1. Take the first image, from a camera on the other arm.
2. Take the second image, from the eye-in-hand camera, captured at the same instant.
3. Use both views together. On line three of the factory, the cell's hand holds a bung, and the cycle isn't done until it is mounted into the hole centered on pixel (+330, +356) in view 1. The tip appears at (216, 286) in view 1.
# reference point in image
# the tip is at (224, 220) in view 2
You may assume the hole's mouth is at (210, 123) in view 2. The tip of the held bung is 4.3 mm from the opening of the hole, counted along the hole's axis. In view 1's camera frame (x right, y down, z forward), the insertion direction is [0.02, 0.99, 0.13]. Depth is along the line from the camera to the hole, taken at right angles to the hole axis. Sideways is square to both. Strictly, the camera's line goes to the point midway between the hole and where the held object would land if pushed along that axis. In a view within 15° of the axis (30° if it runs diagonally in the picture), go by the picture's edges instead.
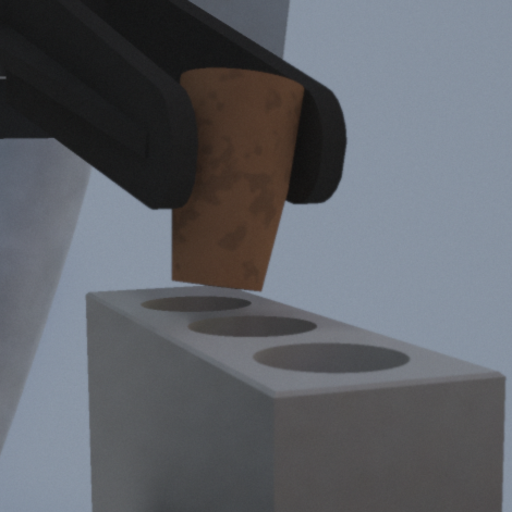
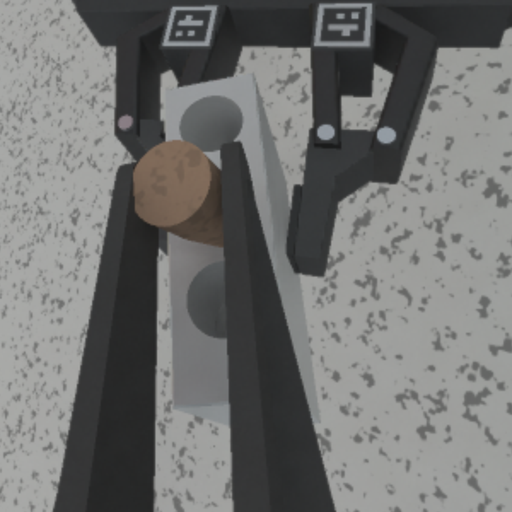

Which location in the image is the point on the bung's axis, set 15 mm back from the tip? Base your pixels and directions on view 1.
(231, 168)
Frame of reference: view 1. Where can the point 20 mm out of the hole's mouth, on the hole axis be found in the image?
(330, 158)
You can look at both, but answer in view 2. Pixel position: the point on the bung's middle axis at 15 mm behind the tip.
(195, 199)
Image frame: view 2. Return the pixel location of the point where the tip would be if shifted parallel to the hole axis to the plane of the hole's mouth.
(229, 227)
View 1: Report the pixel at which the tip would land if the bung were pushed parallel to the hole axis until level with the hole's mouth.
(217, 319)
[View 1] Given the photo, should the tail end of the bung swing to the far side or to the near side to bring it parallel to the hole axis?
Near side
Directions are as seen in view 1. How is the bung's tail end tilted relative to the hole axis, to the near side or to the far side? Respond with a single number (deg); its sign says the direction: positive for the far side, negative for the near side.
8
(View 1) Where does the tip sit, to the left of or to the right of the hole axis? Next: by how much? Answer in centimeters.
1.27 cm left
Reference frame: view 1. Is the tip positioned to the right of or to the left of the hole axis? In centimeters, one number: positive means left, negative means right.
1.27
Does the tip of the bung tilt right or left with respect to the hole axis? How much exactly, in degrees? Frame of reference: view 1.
7° left
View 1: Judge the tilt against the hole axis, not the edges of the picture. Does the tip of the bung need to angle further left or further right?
Further right
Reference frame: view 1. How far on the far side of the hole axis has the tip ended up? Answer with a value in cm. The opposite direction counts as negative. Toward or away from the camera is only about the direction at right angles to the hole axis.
2.40
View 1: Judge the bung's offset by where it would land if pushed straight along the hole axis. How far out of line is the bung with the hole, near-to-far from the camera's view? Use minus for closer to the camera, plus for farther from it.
+24.0 mm
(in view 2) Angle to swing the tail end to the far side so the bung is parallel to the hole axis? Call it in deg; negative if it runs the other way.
1
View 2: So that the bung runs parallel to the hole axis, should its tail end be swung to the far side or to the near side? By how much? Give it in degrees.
1° to the far side
